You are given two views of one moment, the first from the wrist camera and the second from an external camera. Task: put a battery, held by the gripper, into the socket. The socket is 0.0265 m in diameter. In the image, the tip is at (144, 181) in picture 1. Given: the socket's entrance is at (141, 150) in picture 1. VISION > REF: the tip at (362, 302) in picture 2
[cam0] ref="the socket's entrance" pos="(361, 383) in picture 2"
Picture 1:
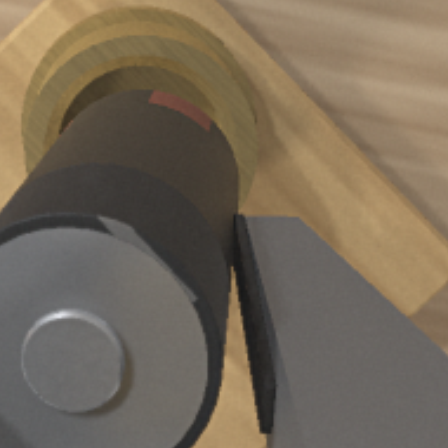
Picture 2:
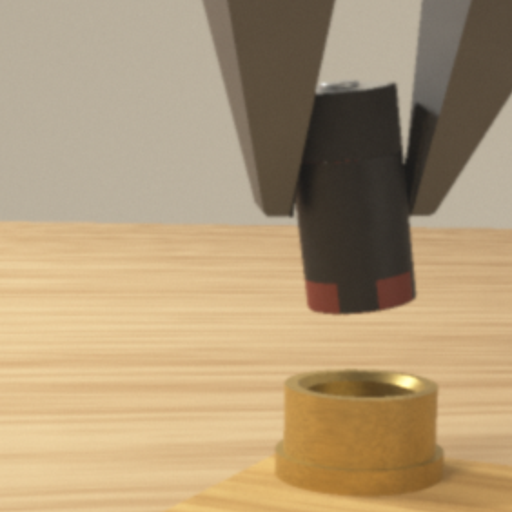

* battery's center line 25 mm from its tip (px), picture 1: (117, 249)
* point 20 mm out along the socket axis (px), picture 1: (144, 189)
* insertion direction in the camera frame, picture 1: [0.00, -0.11, 0.99]
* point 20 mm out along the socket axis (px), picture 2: (363, 301)
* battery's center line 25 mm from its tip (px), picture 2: (351, 197)
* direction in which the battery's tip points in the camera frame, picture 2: [0.09, 0.95, 0.28]
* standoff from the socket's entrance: 19.6 mm
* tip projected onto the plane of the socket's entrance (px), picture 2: (359, 383)
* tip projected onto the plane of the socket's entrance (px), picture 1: (141, 144)
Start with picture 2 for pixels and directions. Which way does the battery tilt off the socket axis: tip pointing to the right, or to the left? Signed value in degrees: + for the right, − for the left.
7
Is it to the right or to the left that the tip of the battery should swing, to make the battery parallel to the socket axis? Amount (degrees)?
7° left
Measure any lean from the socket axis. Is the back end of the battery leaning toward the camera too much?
Yes
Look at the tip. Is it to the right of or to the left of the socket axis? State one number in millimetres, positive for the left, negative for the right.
0.4
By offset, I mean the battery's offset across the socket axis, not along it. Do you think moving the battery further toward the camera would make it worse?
No
